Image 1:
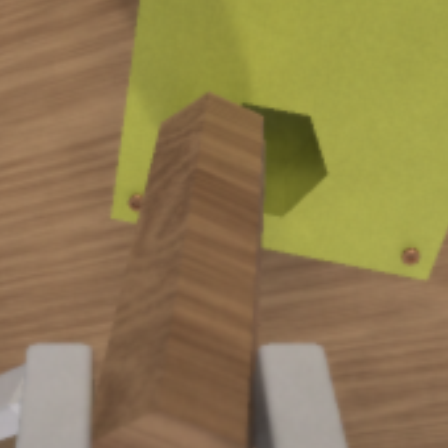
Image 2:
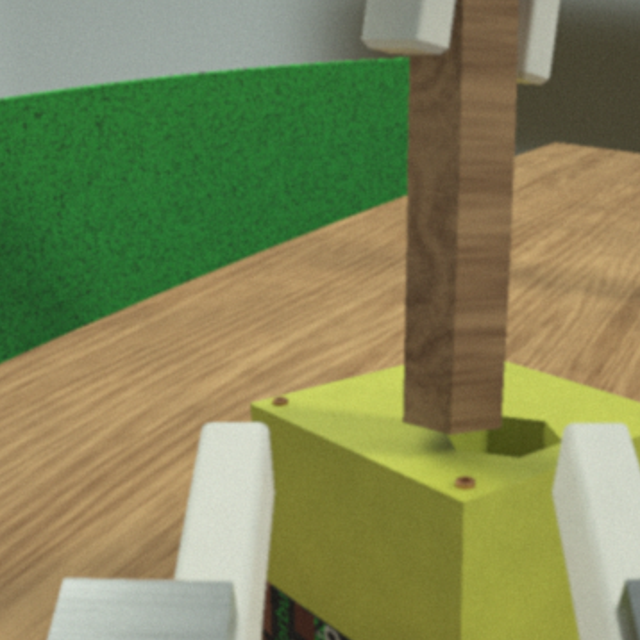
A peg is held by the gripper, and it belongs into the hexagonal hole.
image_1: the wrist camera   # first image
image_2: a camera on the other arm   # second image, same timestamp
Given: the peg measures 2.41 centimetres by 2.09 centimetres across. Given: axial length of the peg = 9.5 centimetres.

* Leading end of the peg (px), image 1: [213, 147]
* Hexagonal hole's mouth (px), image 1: [263, 162]
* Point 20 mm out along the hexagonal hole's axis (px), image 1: [258, 207]
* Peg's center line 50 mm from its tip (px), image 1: [194, 284]
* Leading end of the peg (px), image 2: [453, 416]
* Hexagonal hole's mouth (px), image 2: [502, 434]
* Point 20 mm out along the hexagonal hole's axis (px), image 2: [504, 348]
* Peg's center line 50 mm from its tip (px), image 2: [461, 184]
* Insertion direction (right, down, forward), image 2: [0.03, 0.93, 0.37]
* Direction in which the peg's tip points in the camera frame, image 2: [-0.01, 0.93, 0.36]
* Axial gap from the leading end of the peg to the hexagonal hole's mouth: 6.0 mm
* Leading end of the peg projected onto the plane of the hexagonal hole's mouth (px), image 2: [453, 441]
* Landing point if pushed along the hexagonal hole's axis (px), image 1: [216, 134]
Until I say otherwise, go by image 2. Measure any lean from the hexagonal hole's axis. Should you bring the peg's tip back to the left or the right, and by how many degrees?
The right, 2.0°
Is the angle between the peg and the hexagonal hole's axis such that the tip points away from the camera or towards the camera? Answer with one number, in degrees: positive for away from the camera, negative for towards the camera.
-0.7
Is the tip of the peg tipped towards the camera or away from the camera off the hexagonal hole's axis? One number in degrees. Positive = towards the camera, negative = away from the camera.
0.7
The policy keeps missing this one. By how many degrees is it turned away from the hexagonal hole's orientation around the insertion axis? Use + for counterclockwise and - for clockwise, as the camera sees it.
-15.1°
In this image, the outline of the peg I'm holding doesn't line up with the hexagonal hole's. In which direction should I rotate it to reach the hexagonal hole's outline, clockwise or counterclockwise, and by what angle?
Counterclockwise, 15.1°.
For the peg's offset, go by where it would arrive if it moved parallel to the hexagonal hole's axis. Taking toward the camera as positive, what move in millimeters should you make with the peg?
-4.8 mm
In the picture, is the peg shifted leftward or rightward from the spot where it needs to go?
It's shifted leftward.
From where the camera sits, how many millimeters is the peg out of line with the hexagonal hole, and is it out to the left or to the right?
10.9 mm, to the left
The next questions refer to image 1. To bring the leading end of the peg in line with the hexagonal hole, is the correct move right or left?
Right
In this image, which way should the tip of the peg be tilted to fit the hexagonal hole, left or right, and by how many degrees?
Right, 1.9 degrees
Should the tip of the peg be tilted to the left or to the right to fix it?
The tip should be tilted to the right.
